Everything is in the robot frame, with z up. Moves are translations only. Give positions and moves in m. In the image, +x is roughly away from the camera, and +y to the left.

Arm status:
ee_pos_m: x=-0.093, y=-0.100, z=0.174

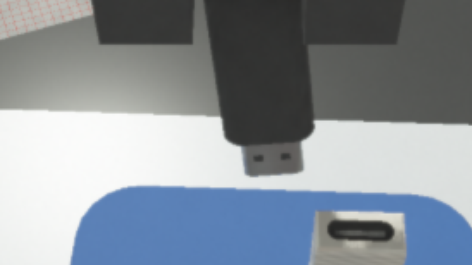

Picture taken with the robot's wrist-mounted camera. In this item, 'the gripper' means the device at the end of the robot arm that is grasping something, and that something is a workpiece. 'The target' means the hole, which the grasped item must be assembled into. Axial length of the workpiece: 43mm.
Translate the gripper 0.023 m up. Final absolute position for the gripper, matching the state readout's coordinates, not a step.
x=-0.093, y=-0.100, z=0.197
